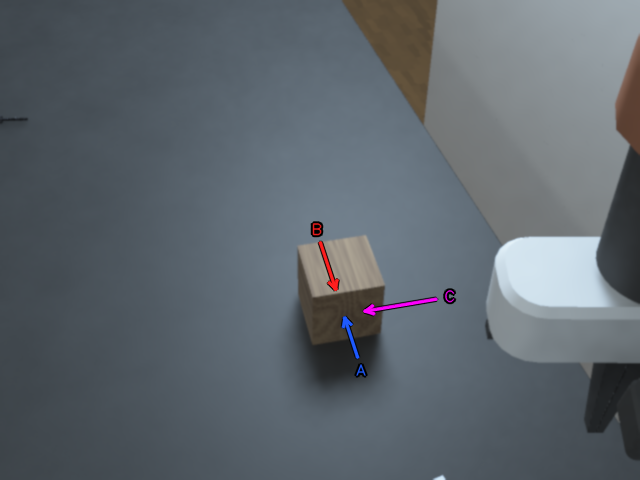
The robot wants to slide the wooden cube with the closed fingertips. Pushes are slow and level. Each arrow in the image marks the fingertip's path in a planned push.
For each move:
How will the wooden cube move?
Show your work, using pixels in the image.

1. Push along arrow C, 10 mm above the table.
Center of mass: [339, 289]
Path: [436, 299] to [365, 311]
Looking along the push, its line passes 11 mm left of the center of mass.
Pushing on the left turns it clockwise.
Answer: It slides, and turns clockwise by about 15° (seen from above).
